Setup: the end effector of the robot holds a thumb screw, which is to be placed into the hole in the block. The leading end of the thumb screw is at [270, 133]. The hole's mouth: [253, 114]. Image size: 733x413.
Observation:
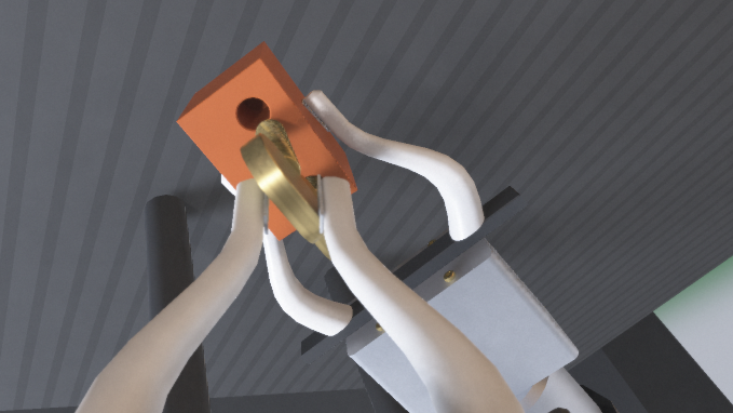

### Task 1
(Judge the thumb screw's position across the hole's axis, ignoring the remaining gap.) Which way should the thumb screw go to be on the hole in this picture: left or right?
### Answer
left

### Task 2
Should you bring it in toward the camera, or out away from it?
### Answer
In toward the camera

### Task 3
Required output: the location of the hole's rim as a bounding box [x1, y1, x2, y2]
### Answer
[236, 97, 270, 130]

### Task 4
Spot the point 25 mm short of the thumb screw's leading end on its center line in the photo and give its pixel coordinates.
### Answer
[278, 160]

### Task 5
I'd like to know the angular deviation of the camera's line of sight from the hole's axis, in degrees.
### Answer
16°

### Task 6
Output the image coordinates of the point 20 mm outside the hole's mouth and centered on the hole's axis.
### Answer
[250, 132]

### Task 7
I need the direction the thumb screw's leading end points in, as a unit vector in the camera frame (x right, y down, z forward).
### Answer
[-0.16, -0.42, 0.90]

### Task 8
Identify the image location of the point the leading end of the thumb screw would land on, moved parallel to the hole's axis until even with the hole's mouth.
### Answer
[270, 130]

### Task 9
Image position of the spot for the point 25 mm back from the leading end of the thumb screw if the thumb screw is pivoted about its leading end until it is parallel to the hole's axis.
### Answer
[268, 160]
